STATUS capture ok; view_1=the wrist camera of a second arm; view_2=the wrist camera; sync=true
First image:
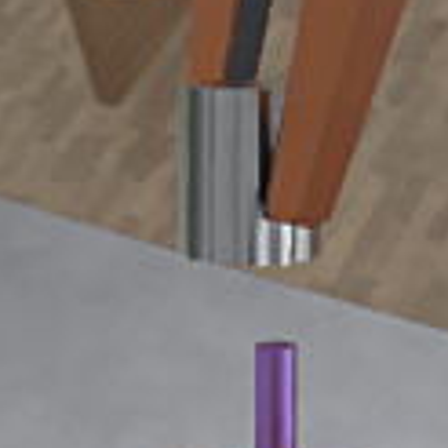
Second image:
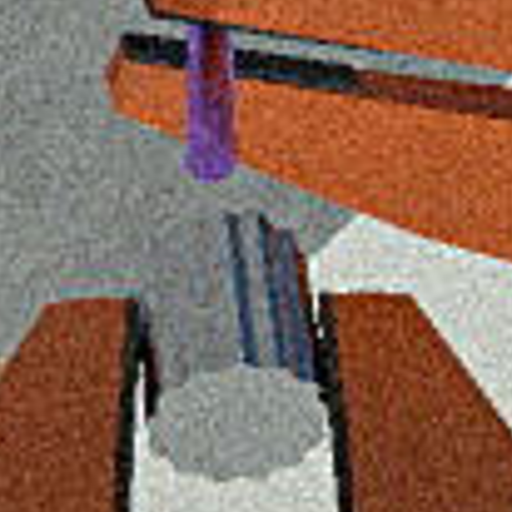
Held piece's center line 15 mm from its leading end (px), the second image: (233, 378)
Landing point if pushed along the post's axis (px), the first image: (249, 349)
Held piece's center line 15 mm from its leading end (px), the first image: (250, 133)
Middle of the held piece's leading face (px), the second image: (220, 271)

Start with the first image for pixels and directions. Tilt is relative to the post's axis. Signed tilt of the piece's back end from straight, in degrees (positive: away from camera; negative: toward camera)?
-4°

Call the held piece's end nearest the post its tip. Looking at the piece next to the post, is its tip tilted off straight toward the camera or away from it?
Its tip is tilted off away from the camera.
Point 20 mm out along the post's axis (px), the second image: (212, 293)
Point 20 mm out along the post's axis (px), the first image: (276, 191)
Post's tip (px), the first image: (276, 345)
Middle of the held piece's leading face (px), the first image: (249, 251)
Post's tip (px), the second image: (210, 163)

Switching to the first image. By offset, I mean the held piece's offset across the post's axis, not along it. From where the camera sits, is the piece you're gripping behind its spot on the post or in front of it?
In front

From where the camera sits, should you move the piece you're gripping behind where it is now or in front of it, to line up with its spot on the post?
Behind
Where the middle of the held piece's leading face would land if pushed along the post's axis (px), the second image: (219, 191)

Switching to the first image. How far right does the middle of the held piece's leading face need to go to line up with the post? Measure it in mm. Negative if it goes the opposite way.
3.4

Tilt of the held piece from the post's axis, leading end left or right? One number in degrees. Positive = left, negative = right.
1

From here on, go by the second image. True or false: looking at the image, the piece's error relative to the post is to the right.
True

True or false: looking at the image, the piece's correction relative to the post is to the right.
False
